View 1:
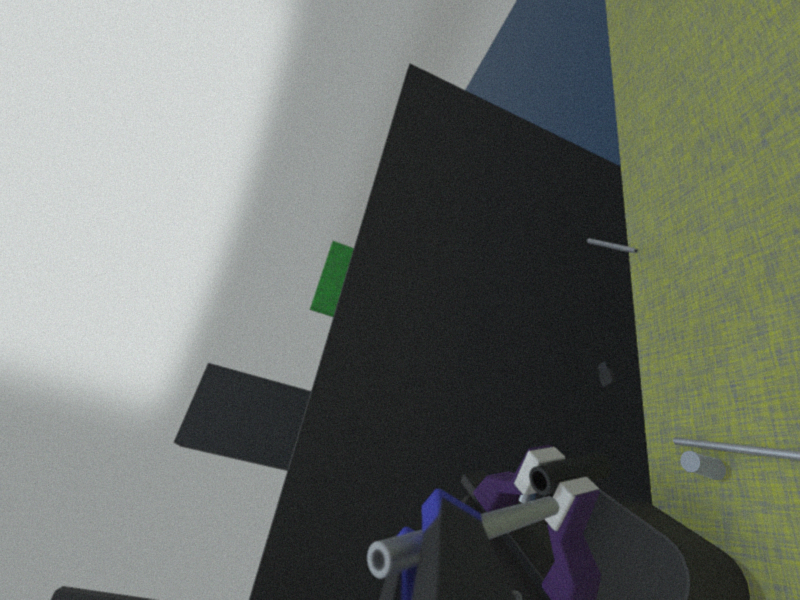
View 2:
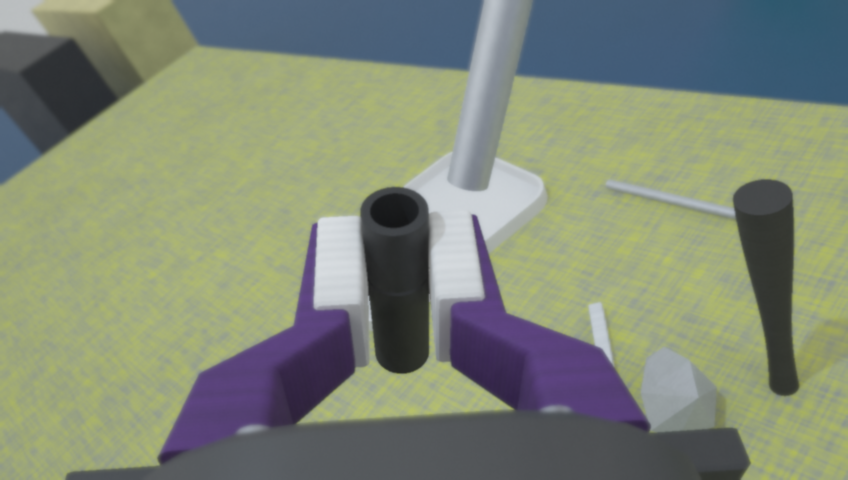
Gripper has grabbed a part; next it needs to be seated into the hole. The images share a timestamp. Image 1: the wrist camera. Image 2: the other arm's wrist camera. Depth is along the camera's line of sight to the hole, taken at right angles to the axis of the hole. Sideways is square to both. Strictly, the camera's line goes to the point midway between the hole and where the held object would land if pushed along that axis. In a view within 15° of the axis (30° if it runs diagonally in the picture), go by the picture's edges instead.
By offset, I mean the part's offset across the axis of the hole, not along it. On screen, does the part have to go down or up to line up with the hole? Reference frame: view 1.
Up
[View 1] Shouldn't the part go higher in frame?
Yes
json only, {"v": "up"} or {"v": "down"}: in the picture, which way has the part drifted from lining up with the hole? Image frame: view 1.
{"v": "down"}
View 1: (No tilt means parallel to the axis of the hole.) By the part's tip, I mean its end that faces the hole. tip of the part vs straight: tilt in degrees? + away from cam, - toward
+23°
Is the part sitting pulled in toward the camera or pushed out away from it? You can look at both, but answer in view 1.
Pulled in toward the camera, 7 mm.
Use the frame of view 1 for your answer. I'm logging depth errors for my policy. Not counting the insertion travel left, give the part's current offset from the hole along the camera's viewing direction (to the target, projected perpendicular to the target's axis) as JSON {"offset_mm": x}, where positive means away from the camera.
{"offset_mm": -7}
